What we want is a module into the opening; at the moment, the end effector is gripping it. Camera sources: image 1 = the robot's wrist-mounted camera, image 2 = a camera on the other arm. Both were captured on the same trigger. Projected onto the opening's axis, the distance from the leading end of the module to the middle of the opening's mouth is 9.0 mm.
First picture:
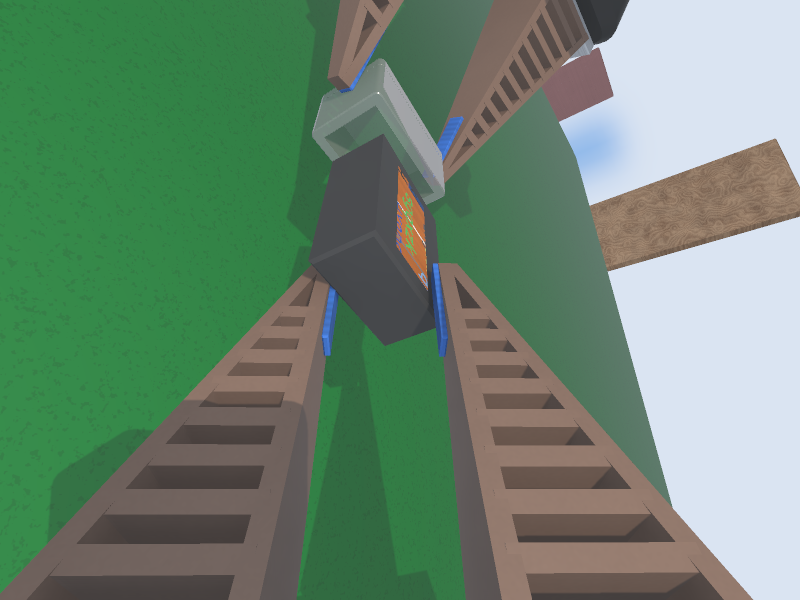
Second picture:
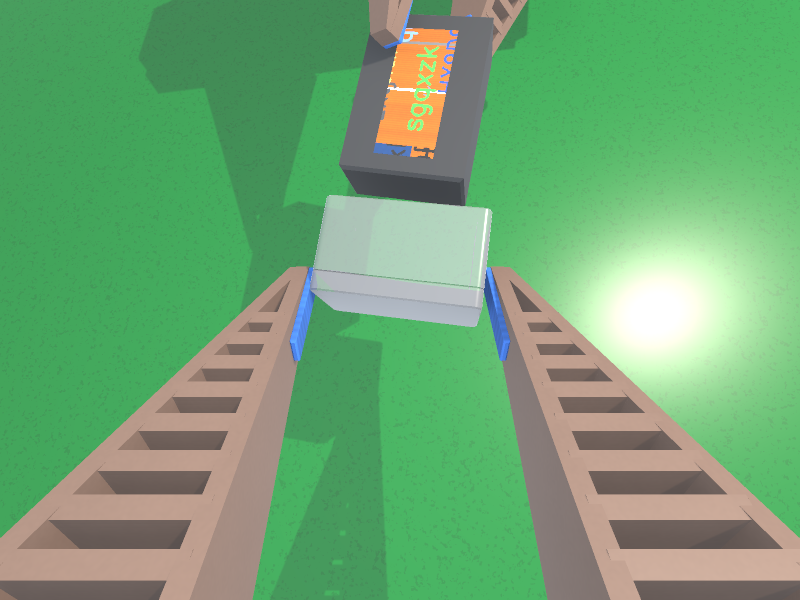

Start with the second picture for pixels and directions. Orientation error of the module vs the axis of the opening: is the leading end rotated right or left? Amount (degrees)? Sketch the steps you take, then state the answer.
Leading end at (404, 188)
30 mm back along its center line: (424, 88)
If it were straight, that would be at (419, 91)
The difference has a component of 5.5 px right
At about 3.57 px/mm, that's 5.5 / 3.57 = 1.5 mm
Its back end leans asin(1.5 / 30) = 3° that way, so its leading end points left
Answer: left, 3°

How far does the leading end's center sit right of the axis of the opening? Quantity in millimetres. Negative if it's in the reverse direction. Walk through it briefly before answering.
Leading end at (404, 188), opening at (411, 221)
Gap along the axis ≈ 9.0 mm
Pushed straight in, it lands at (399, 219)
Its miss has a component of 12.3 px left
Scale that way ≈ 3.8 px/mm
Offset = 12.3 / 3.8 = 3.2 mm
Answer: -3.2

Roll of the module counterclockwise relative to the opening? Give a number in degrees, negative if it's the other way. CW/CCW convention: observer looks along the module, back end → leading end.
-3

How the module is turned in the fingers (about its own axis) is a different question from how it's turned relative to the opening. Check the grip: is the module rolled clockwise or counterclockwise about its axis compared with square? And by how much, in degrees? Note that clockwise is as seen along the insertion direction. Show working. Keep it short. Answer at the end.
Across its leading end, its midline runs from (349, 182) to (460, 195)
Square in the fingers, that would run from (364, 195) to (451, 181)
So it's rolled about 31° counterclockwise
Answer: counterclockwise, 31°

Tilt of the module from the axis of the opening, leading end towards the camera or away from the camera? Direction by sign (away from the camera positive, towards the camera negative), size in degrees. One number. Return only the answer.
3

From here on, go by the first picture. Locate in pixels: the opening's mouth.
(381, 166)

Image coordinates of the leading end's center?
(386, 190)

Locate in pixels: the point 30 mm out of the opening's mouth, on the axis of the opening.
(376, 228)

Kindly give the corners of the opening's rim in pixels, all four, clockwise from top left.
(324, 137), (375, 105), (434, 192), (386, 216)

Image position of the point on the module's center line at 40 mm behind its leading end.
(381, 278)

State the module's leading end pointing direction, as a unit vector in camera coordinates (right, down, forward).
[0.01, -0.70, 0.72]

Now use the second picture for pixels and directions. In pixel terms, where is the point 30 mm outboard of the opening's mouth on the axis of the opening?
(426, 120)

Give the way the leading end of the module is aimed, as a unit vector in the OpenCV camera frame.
[-0.20, 0.97, -0.16]

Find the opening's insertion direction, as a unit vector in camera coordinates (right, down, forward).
[-0.14, 0.97, -0.21]

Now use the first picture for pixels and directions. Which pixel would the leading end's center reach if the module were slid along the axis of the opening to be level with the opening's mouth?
(387, 174)
